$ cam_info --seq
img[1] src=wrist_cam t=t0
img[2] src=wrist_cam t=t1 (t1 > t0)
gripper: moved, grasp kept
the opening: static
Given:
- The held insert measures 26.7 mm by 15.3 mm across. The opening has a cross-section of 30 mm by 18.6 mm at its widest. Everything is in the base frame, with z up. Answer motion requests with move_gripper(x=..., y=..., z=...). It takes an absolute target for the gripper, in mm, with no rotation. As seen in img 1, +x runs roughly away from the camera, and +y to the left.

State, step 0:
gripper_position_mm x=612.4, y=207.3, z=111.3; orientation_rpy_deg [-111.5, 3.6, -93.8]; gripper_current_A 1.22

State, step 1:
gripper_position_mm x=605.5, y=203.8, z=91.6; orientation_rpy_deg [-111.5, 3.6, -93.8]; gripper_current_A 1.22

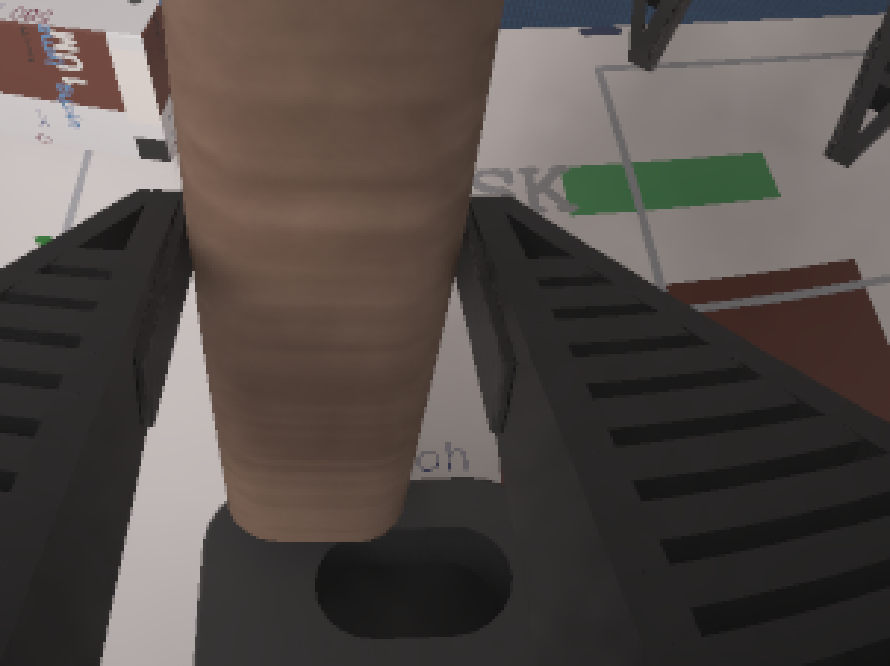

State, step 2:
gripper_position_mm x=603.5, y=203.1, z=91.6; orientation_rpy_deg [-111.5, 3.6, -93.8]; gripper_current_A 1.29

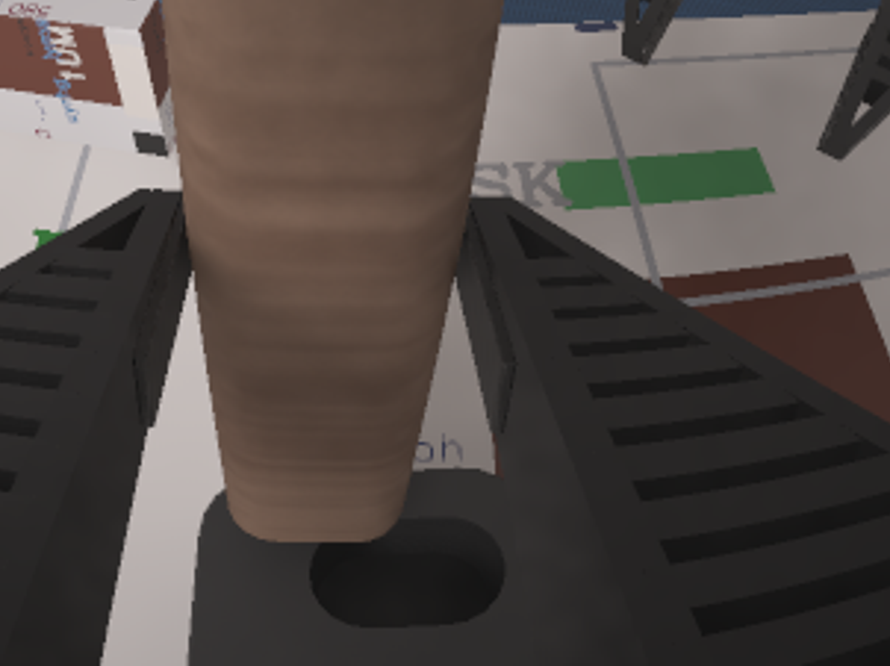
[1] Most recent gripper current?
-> 1.29 A

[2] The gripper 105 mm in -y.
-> move_gripper(x=603.5, y=98.1, z=91.6)
